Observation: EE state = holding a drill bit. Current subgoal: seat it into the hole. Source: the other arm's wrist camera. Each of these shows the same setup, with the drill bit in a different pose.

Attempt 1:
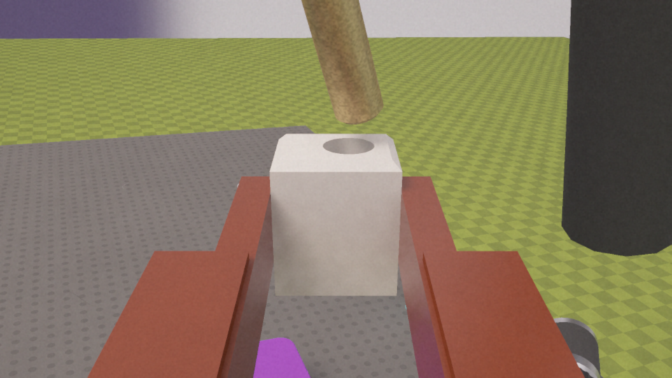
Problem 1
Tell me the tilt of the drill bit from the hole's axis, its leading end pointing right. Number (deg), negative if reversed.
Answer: 14.1
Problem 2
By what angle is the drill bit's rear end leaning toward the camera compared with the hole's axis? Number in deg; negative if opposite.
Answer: 13.6
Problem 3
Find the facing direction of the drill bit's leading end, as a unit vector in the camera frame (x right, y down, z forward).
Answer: [0.25, 0.78, 0.57]

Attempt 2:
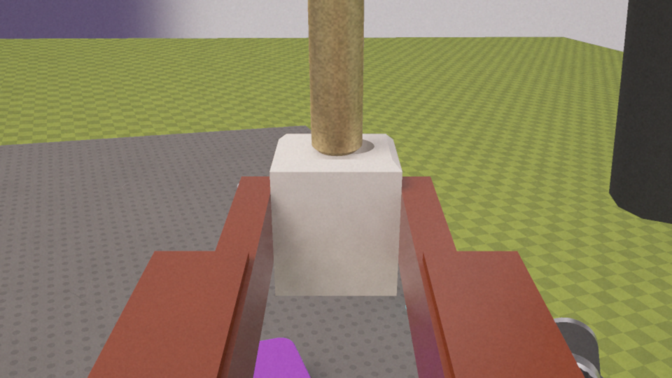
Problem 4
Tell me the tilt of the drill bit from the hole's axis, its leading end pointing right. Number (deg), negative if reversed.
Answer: 0.3
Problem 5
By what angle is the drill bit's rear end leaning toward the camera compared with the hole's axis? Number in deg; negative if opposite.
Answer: 3.9
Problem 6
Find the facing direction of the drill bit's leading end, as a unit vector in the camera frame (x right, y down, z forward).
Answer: [0.01, 0.89, 0.45]

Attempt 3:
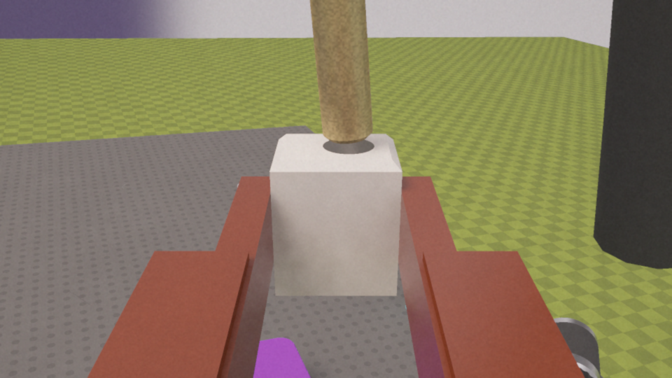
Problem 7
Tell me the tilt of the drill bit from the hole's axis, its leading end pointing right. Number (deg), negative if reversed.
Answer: 4.6
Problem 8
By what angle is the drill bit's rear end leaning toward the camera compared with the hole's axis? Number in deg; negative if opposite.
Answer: 3.5
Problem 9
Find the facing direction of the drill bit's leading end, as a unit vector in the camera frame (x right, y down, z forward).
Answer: [0.08, 0.90, 0.44]

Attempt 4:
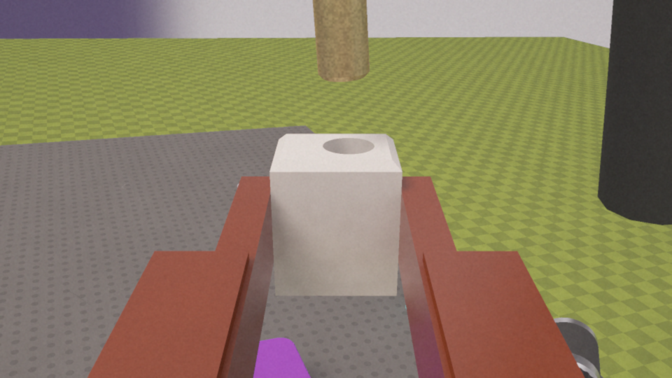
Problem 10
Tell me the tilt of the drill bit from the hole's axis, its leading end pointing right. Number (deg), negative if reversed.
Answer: 3.7
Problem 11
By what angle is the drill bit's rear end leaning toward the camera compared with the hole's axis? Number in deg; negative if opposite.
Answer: -0.7
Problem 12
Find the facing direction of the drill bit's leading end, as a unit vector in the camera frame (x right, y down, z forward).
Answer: [0.06, 0.93, 0.37]

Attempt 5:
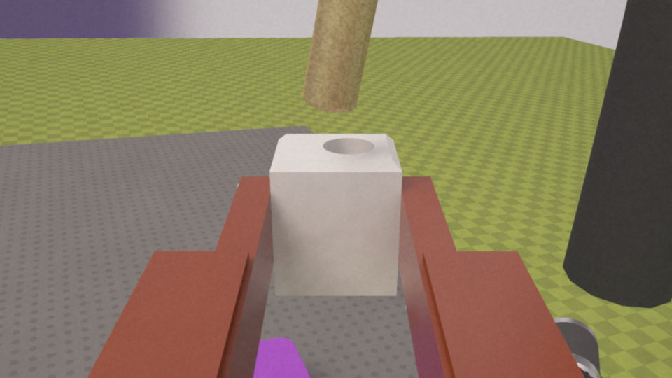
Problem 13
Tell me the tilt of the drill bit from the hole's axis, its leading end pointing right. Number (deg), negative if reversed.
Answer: -10.8
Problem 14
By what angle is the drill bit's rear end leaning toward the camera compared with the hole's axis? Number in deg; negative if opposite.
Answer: -1.8
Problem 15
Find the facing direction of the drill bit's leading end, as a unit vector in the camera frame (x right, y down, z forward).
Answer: [-0.19, 0.92, 0.35]

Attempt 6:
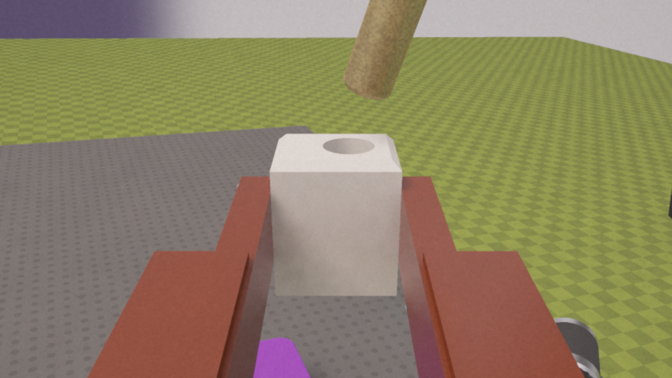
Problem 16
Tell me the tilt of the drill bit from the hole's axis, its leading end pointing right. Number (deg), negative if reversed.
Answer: -18.4
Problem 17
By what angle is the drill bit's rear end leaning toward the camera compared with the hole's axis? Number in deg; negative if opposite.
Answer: 4.5
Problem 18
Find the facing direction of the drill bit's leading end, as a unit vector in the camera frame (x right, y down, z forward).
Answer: [-0.31, 0.84, 0.44]

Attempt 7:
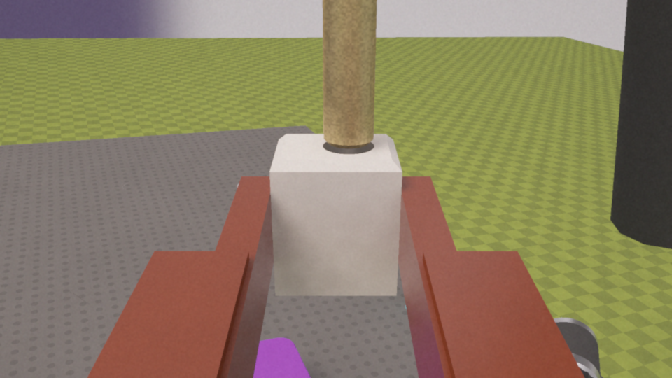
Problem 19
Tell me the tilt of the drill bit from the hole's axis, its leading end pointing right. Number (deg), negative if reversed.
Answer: 0.0
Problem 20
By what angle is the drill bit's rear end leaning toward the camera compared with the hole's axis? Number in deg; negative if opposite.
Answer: 0.0
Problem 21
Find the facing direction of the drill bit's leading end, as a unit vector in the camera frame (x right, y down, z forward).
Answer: [0.00, 0.92, 0.39]

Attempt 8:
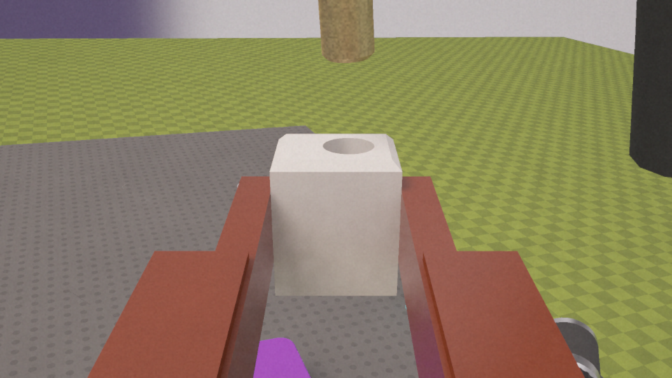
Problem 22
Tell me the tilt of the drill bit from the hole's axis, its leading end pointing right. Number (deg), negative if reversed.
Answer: 3.5
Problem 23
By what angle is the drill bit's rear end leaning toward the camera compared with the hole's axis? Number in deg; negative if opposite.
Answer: 3.3
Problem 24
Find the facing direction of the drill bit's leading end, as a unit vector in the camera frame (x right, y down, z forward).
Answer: [0.06, 0.90, 0.44]
